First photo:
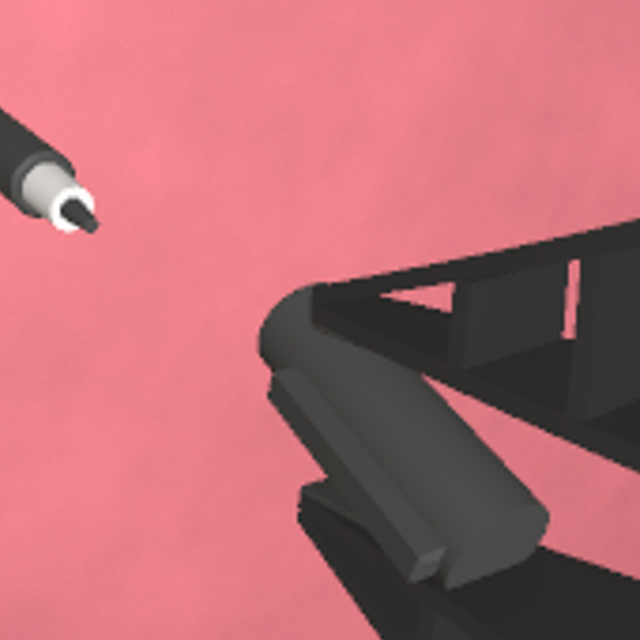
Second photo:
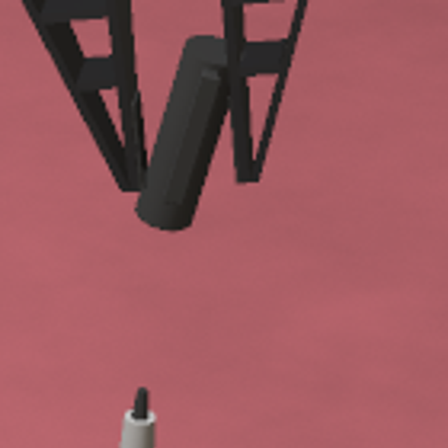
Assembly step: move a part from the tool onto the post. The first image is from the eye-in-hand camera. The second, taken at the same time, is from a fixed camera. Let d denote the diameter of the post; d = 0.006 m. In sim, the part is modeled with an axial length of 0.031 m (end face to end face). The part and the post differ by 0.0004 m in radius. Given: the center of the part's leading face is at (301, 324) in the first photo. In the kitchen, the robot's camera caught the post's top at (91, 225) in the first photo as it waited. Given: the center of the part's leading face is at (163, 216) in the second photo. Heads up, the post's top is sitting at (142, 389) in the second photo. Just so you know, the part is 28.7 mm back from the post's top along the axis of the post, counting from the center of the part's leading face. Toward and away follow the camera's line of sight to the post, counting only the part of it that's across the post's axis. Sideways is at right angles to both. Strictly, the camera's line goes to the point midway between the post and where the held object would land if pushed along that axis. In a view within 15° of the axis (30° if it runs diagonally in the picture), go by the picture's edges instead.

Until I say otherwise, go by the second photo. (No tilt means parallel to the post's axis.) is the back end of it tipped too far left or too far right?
right
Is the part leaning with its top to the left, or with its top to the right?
Top to the right
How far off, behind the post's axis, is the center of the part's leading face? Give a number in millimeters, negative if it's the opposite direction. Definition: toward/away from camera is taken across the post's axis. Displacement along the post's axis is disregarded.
8.5
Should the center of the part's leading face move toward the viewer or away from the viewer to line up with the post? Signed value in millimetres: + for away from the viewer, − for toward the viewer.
-8.5
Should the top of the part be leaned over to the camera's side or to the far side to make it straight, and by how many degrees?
To the far side, 3.3 degrees.
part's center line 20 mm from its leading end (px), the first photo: (419, 461)
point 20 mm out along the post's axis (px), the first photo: (179, 298)
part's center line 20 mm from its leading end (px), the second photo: (195, 111)
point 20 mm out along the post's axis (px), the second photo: (152, 285)
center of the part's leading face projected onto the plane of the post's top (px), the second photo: (149, 366)
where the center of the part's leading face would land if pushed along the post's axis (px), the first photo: (158, 219)
